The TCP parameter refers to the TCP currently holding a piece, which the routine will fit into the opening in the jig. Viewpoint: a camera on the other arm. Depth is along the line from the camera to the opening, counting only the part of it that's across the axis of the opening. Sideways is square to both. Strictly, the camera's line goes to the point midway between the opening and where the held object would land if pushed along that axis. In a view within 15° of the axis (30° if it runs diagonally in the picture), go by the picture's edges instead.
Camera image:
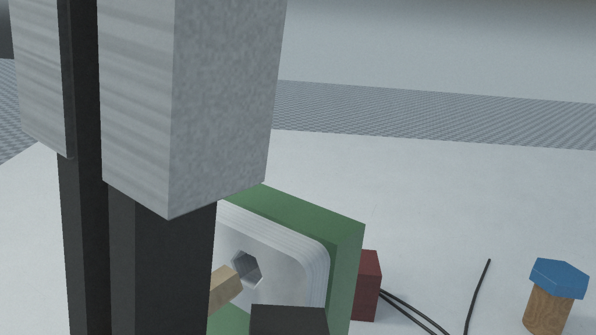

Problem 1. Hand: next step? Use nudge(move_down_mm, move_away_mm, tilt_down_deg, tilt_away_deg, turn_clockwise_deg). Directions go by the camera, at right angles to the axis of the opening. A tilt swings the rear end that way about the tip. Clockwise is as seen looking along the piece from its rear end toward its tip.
nudge(-0.3, -0.3, -2, -1, -4)
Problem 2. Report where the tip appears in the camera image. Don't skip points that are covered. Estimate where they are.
(230, 280)
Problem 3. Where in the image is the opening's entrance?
(246, 269)
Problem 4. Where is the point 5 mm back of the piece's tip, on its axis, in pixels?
(218, 288)
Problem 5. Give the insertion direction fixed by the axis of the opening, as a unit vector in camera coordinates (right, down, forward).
[0.59, -0.25, 0.77]
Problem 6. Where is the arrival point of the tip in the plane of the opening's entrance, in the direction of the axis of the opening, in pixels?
(246, 270)
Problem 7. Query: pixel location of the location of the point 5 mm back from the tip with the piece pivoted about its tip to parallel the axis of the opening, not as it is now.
(218, 287)
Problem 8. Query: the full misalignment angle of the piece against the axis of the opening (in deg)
2°
